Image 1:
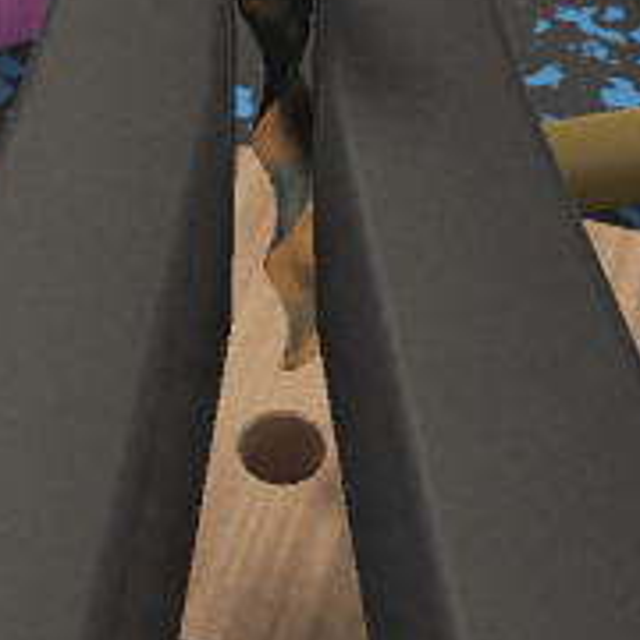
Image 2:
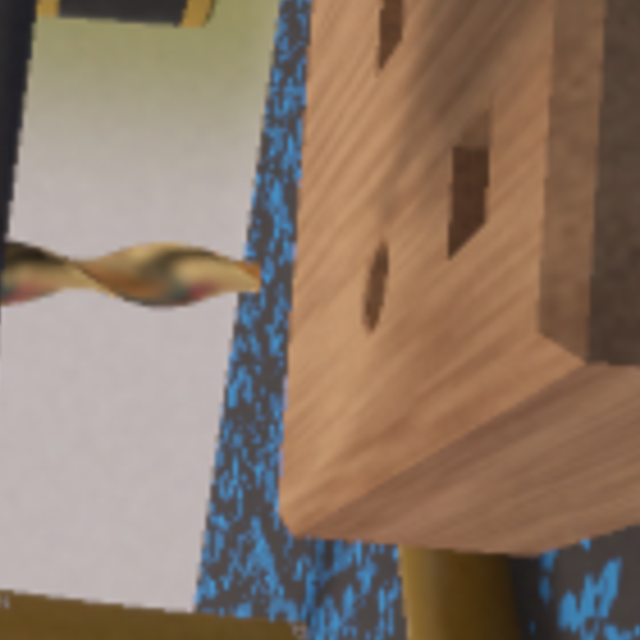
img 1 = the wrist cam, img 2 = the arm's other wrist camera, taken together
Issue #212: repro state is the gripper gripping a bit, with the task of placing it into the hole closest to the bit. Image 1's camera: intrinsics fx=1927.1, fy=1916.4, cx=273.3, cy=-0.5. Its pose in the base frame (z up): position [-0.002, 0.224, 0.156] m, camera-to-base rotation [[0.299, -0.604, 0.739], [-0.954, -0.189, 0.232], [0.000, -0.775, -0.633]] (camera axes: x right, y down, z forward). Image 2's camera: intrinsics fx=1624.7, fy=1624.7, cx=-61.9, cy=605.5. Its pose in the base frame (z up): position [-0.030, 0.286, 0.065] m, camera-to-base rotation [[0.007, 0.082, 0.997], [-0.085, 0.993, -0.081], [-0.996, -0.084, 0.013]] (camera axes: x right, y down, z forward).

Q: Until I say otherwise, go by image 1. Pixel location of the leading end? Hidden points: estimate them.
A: [303, 351]

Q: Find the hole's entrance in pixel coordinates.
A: [282, 447]

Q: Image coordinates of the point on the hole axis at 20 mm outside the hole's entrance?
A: [283, 265]

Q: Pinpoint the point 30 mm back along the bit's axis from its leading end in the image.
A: [277, 38]

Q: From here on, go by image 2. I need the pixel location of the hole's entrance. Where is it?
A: [374, 284]

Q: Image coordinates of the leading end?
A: [255, 276]

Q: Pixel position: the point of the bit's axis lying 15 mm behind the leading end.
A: [51, 273]

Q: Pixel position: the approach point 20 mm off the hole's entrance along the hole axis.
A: [96, 262]

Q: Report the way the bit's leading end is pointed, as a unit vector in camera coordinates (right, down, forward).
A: [1.00, 0.02, 0.00]

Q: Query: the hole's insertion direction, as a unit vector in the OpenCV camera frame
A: [1.00, 0.08, -0.01]

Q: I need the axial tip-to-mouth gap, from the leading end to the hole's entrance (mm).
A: 8.1 mm

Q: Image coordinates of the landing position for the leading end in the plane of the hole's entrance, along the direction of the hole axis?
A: [365, 285]

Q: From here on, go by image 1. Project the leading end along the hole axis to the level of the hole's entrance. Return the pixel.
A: [302, 420]

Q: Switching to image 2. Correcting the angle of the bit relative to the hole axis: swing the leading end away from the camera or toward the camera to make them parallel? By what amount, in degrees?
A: toward, 1 deg

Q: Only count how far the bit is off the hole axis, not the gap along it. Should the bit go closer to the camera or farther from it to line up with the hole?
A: Closer

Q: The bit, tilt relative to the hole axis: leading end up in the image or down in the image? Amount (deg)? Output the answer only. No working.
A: up, 4 deg
